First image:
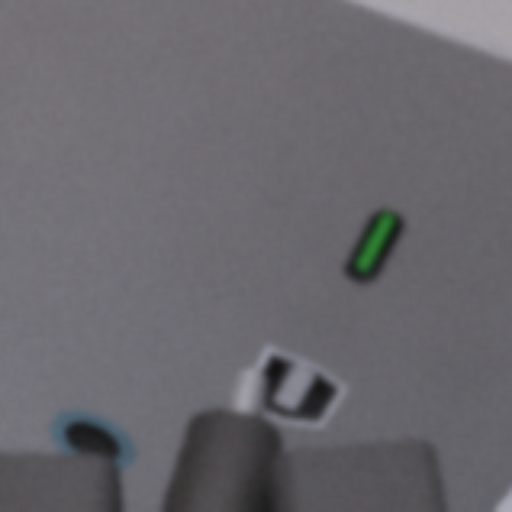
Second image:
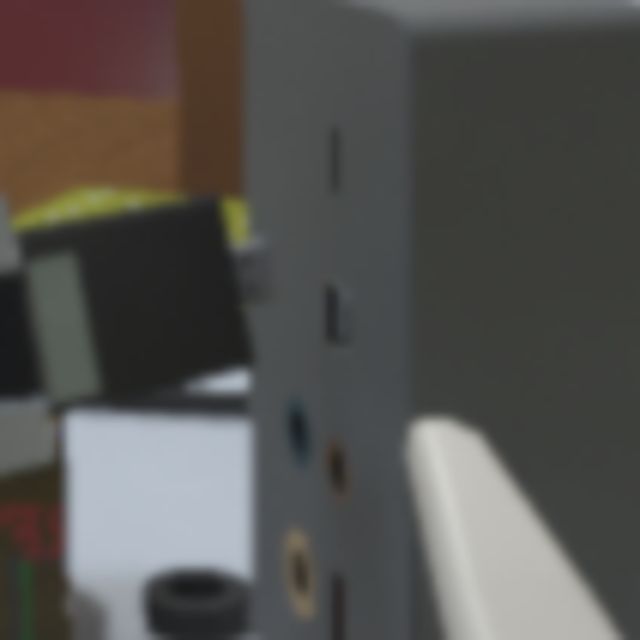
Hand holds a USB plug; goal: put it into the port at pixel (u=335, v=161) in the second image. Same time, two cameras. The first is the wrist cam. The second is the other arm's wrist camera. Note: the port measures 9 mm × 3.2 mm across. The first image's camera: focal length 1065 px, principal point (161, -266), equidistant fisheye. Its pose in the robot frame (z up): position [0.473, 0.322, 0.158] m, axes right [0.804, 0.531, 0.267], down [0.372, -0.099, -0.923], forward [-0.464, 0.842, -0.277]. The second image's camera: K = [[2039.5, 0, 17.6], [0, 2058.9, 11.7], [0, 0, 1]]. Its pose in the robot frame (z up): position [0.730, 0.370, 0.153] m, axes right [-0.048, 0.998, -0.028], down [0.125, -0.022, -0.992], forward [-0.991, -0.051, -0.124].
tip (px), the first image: (251, 396)
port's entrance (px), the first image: (373, 248)
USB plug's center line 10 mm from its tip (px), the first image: (228, 484)
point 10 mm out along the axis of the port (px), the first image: (353, 322)
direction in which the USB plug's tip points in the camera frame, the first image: [0.24, -0.28, 0.93]
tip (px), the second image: (268, 270)
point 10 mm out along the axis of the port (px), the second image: (262, 166)
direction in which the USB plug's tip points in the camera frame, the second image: [0.95, -0.13, 0.28]
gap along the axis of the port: 8.0 mm
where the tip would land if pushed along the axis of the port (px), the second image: (325, 265)
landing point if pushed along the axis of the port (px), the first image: (273, 339)
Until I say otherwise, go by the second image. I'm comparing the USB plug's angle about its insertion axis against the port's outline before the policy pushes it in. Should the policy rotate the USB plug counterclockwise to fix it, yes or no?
No.
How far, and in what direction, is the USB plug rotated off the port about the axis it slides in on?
17 degrees counterclockwise
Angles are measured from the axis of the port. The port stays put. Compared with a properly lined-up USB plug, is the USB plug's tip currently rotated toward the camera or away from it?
The tip is rotated 5° away from the camera.
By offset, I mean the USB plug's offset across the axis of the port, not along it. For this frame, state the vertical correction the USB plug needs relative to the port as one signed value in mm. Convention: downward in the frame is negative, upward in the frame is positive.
+13.4 mm
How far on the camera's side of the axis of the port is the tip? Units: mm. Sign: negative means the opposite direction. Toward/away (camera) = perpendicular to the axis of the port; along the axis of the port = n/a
-7.6
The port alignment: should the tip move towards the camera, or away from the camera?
towards
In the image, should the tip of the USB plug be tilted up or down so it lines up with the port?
down
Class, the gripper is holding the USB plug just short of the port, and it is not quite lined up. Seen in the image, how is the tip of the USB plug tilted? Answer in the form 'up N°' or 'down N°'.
up 5°
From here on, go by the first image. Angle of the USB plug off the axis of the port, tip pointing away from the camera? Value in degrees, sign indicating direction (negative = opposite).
-4
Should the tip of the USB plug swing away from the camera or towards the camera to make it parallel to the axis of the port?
away
